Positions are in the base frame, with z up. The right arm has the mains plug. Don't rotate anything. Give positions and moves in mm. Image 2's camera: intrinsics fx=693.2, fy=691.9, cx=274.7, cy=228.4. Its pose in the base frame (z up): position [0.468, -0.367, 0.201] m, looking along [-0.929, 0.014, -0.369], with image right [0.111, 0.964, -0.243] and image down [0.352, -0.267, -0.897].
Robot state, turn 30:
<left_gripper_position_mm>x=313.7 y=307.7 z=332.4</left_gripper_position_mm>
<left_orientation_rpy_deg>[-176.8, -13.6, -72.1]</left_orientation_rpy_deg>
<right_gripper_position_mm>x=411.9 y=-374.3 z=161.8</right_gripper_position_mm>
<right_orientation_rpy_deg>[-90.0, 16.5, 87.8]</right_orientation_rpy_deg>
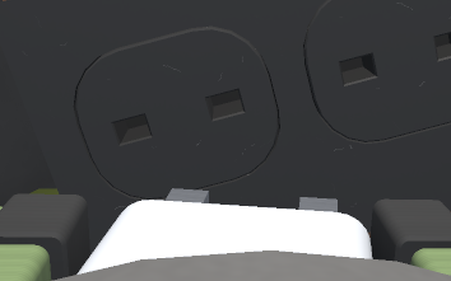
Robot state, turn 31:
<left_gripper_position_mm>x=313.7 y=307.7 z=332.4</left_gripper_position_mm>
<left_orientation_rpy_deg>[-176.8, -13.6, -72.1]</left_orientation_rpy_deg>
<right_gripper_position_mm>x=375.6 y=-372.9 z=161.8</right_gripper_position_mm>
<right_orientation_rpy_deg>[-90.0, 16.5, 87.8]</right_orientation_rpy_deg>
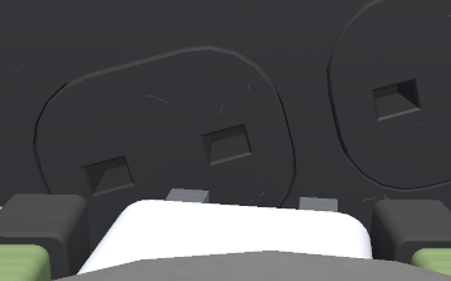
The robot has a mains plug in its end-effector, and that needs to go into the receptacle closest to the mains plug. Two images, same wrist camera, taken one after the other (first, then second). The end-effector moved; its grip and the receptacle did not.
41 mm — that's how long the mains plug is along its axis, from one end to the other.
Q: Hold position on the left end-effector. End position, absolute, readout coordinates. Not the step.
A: x=313.7 y=307.7 z=332.4
